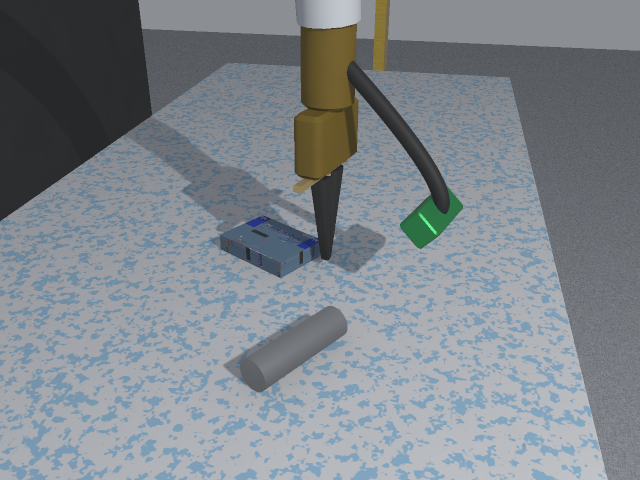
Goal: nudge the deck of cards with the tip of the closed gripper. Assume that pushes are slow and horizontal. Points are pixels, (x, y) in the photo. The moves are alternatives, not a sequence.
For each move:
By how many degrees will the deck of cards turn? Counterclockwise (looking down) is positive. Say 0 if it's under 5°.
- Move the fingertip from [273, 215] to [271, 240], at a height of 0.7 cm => 13
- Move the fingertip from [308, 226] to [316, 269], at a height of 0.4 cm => -26
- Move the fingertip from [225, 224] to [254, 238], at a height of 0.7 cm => 0
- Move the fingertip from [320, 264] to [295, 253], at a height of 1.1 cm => 0
